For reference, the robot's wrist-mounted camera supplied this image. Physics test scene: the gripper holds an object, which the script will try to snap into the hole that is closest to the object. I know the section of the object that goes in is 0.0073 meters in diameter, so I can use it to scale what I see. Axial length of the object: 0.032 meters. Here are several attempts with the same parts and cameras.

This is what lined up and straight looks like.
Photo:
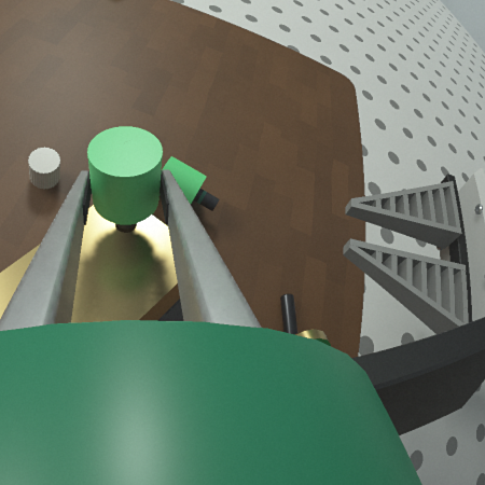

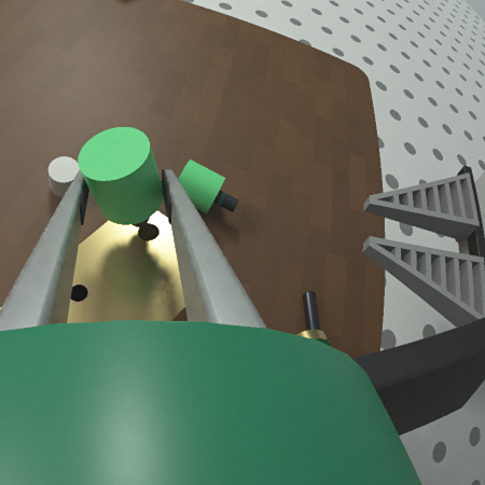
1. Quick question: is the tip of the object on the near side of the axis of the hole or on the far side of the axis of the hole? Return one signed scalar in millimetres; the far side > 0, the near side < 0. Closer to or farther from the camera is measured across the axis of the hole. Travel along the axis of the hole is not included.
2

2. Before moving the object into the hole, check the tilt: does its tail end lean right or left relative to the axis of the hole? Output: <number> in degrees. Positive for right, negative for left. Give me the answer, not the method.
-11

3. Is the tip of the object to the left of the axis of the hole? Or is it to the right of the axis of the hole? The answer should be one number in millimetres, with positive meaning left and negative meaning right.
3

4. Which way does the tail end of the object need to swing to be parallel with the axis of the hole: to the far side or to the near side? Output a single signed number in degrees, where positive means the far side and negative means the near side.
1

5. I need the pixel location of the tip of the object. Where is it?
(139, 218)

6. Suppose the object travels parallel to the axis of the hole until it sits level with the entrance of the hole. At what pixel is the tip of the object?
(140, 228)

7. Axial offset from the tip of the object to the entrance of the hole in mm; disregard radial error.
6 mm

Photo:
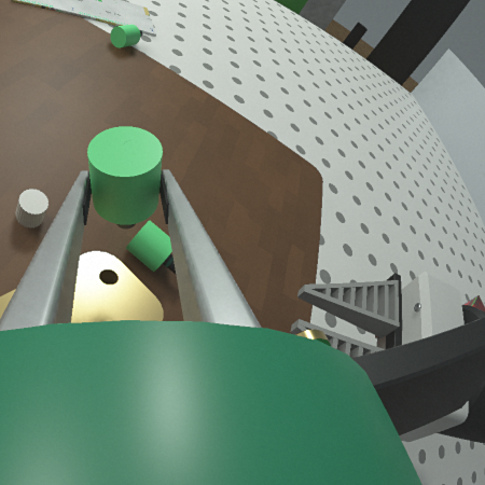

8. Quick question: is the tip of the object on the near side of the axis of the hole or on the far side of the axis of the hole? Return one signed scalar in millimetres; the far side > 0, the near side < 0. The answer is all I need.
4

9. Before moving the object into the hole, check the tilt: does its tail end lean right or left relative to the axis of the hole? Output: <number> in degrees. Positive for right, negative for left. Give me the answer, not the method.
-11

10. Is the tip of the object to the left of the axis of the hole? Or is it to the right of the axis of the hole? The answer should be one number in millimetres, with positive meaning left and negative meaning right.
0

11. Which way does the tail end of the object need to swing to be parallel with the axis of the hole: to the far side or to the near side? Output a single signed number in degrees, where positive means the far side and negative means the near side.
9

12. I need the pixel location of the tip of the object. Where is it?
(125, 220)

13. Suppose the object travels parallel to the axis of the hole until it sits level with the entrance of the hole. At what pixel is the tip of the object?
(111, 269)

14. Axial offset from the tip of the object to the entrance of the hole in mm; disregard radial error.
28 mm

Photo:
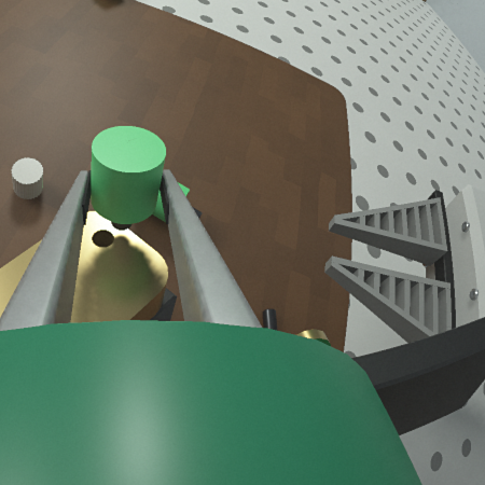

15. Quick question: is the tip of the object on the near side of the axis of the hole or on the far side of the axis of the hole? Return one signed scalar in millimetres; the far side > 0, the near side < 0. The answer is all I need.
3

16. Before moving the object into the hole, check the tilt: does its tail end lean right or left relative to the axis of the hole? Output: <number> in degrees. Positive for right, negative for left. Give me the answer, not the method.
3

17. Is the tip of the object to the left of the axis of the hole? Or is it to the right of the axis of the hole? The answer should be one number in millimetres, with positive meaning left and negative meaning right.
-6

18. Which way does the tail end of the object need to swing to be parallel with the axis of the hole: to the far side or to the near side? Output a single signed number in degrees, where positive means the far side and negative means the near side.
-2

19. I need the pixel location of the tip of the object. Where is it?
(121, 222)

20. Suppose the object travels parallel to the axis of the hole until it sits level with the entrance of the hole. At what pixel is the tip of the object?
(121, 231)

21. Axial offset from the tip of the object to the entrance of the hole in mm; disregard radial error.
5 mm

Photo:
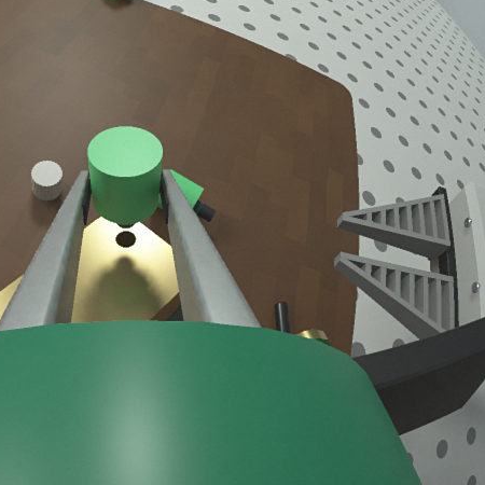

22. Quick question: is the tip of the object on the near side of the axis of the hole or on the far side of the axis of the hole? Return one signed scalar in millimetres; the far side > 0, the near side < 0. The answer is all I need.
0

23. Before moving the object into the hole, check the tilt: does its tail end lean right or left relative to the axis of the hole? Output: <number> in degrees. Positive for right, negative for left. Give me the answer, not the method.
0

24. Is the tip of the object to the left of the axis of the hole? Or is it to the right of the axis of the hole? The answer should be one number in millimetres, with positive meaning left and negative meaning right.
0

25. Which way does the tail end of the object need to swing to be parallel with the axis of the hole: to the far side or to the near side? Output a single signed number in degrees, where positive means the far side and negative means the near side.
0

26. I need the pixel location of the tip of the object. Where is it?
(125, 220)

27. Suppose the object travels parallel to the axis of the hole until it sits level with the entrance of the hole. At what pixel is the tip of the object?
(126, 239)

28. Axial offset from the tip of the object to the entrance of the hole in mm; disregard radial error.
11 mm

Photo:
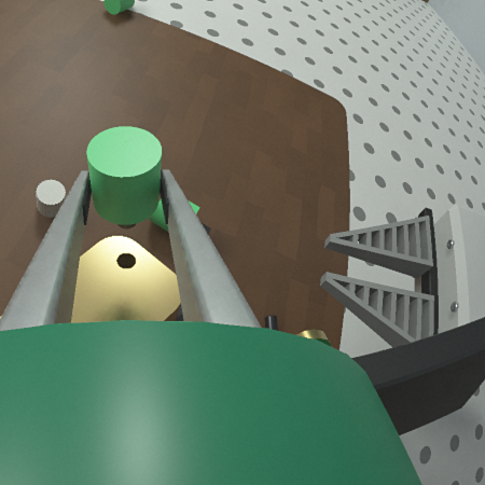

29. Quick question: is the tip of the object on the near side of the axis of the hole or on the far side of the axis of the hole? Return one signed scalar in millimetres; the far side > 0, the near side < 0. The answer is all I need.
0

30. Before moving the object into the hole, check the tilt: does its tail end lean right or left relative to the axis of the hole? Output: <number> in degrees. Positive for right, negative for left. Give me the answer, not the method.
-2

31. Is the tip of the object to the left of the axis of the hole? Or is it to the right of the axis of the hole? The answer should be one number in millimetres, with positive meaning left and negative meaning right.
0

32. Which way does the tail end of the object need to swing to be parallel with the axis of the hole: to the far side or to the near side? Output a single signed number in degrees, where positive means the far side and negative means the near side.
0

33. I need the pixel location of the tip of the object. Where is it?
(126, 220)

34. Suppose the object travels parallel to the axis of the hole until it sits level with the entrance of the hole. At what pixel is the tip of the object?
(126, 260)

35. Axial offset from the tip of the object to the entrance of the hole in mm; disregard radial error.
26 mm

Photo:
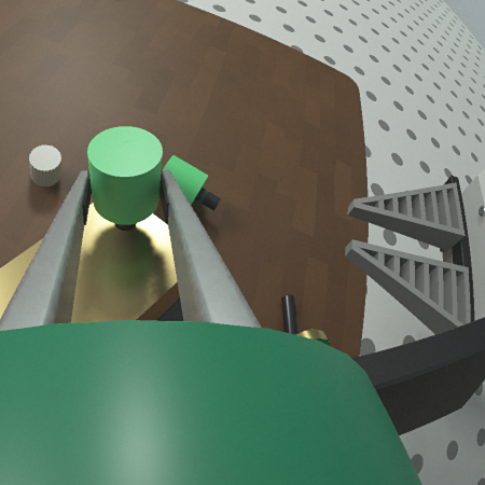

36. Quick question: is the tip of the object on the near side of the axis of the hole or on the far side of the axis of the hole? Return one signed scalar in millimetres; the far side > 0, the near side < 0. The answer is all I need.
0

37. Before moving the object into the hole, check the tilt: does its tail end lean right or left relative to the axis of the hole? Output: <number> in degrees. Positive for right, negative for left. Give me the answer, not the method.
0

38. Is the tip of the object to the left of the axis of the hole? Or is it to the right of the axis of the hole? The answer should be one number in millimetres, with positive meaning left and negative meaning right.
0

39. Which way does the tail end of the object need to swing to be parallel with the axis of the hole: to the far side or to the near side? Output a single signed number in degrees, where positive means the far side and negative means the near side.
0

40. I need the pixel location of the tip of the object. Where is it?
(125, 220)

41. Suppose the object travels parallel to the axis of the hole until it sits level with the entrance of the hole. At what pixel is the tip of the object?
(125, 221)

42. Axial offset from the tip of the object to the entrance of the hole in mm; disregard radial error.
0 mm

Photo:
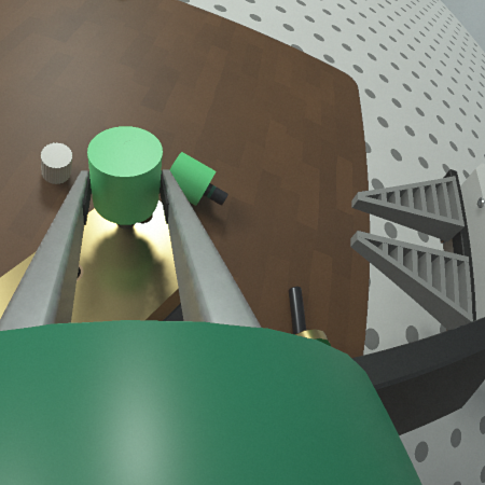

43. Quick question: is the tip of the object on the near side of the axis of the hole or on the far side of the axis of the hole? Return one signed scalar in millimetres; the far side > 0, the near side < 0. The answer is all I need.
-4

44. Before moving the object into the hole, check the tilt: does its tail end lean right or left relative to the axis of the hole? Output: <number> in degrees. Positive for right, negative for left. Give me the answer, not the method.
0

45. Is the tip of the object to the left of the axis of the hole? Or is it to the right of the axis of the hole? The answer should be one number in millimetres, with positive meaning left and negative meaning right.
6

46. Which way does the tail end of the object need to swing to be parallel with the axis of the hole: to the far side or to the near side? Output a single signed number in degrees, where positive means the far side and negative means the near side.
0

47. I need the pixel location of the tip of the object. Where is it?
(125, 220)

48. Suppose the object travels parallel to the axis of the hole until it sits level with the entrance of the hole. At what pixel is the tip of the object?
(126, 224)

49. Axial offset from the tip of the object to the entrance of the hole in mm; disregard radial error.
2 mm
